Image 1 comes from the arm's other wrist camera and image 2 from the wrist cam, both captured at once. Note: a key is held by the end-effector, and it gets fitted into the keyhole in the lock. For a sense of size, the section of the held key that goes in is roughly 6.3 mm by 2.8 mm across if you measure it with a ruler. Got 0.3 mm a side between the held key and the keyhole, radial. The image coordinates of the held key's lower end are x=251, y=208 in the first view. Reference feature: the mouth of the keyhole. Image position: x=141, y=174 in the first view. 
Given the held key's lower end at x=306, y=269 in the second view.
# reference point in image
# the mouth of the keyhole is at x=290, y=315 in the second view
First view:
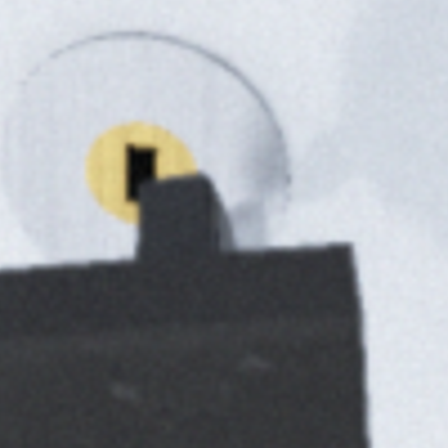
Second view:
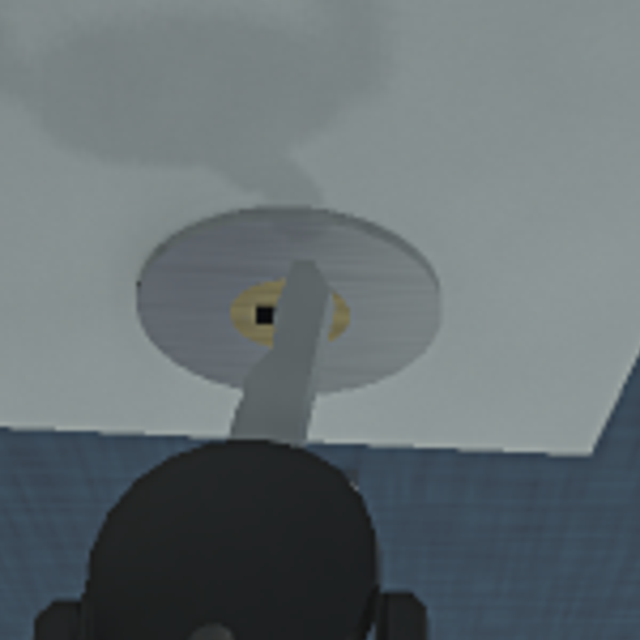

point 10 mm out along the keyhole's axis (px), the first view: x=120, y=218
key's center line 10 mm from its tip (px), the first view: x=237, y=238
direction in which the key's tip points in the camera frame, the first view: [0.17, -0.29, 0.94]
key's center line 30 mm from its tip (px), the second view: x=240, y=551
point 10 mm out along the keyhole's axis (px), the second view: x=288, y=400
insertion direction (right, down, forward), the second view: [-0.01, -0.93, 0.38]
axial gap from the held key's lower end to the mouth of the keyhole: 3.1 mm
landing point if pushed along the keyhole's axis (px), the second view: x=306, y=242
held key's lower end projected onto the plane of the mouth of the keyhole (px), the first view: x=256, y=194
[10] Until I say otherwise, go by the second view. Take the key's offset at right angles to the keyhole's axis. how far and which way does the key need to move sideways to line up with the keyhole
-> 1.5 mm left
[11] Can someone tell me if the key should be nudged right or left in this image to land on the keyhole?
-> It should be nudged left.
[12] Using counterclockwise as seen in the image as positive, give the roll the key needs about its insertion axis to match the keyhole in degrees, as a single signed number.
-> -15
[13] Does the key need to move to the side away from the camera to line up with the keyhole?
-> Yes
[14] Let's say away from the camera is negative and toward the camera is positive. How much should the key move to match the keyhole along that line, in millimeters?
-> -12.2 mm
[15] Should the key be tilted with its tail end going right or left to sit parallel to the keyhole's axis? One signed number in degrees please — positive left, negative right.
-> -10
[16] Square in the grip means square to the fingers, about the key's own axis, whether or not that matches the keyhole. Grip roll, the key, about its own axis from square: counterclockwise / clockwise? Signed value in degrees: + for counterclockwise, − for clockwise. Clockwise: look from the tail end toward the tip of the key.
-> 9
